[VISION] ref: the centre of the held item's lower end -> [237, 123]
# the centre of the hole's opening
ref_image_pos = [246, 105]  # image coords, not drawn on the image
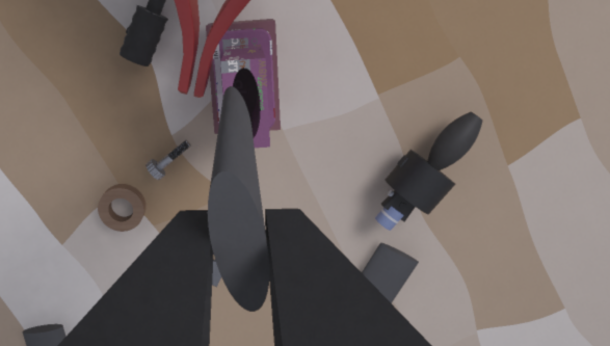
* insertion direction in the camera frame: [0.02, -0.29, 0.96]
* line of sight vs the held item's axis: 10.8 degrees
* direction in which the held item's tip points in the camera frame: [0.01, -0.28, 0.96]
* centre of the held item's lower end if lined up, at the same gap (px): [246, 112]
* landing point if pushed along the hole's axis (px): [237, 115]
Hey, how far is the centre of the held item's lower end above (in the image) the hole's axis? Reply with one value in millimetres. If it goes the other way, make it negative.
-3.8
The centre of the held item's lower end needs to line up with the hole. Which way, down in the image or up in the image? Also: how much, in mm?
up, 3.8 mm
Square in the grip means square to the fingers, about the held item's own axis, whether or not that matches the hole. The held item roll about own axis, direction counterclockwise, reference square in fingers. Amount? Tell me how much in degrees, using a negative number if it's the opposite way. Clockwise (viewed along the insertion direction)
+10.9
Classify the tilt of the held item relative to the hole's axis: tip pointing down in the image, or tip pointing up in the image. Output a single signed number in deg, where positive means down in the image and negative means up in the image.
+1.1
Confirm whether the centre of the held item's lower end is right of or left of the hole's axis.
left
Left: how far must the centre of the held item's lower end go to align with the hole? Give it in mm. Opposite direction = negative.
-3.0
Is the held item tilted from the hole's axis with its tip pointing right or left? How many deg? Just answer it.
left, 0.8 degrees
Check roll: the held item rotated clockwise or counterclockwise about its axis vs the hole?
counterclockwise
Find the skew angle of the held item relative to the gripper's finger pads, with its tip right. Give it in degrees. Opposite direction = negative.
0.0
